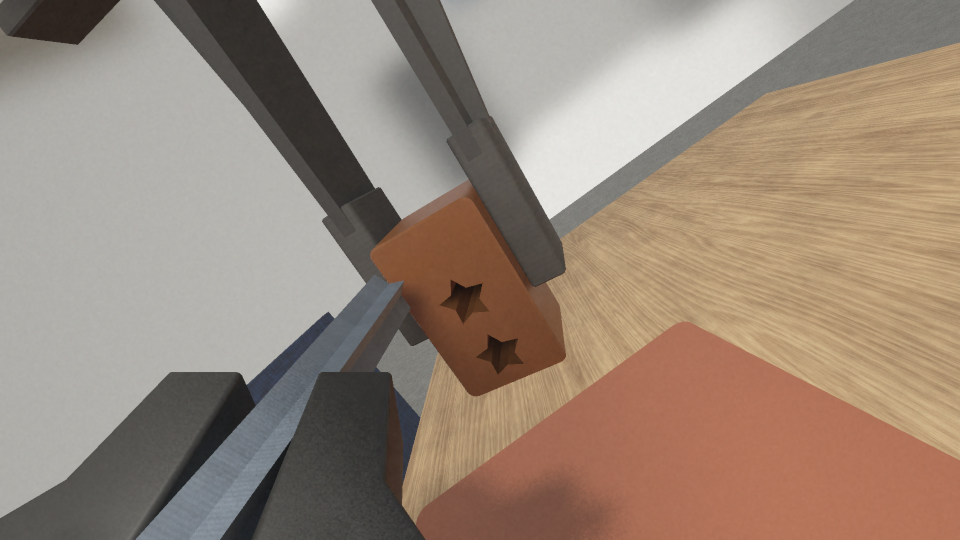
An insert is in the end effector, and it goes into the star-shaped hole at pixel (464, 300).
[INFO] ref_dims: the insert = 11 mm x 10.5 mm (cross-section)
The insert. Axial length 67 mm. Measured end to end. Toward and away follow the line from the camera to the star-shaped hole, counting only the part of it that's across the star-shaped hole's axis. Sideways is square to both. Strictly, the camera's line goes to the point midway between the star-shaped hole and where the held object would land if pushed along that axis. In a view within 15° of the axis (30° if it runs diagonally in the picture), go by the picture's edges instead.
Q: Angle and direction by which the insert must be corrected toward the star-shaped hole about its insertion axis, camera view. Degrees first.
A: 4° counterclockwise

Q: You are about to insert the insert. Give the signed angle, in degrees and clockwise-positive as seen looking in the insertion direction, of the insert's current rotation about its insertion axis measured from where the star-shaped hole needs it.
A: +4°

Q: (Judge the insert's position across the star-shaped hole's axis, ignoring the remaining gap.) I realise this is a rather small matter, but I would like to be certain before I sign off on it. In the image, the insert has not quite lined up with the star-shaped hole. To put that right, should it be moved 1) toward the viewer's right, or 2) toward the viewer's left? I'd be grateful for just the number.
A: 1

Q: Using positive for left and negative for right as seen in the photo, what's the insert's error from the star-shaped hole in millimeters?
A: +16.6 mm
